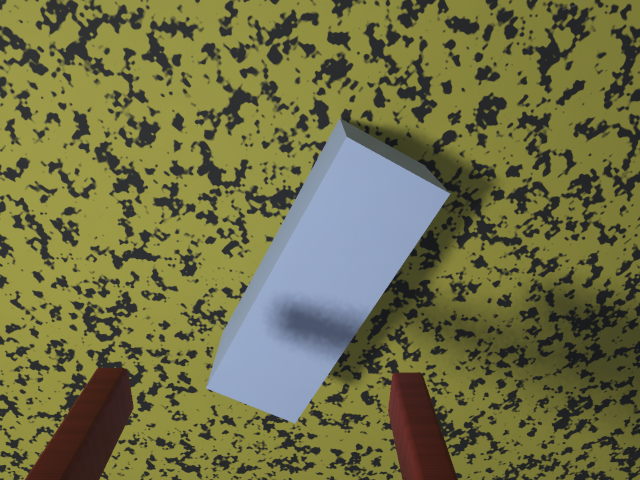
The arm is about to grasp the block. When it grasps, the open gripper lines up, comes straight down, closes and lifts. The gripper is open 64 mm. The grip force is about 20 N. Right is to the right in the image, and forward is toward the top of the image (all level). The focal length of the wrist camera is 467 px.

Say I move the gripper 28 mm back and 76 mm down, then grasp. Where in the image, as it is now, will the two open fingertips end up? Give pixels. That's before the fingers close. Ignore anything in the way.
(206, 316) and (358, 319)

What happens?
It's held firmly, and lifts cleanly.
